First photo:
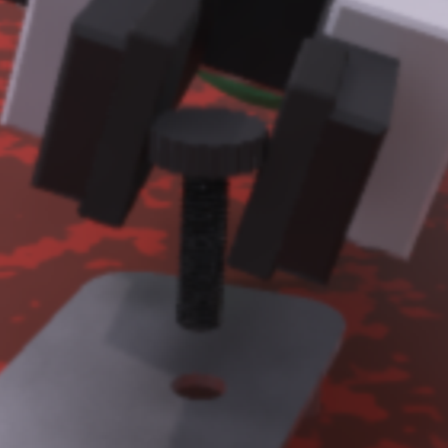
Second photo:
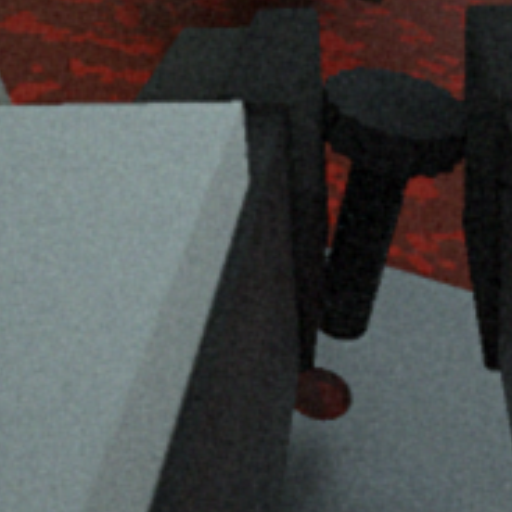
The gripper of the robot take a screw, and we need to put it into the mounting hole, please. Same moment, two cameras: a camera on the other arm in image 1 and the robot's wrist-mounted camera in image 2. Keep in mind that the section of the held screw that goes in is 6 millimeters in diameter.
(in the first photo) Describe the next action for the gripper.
It's lined up and straight, so guide it straight in.

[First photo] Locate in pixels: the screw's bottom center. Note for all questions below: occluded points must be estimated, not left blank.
[199, 322]

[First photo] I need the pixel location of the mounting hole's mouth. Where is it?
[198, 386]

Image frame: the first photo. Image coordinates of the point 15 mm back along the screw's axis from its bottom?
[204, 212]

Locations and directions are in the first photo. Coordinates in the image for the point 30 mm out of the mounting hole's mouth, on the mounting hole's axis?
[209, 169]

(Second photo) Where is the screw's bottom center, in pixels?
[340, 322]

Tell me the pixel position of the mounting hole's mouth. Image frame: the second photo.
[318, 392]

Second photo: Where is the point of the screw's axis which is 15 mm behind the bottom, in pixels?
[372, 200]

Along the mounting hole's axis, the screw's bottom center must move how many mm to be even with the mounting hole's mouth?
9.4 mm

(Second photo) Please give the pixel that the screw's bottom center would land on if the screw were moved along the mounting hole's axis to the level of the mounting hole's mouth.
[321, 391]

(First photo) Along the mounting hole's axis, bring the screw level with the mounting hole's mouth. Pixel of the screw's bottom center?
[195, 387]
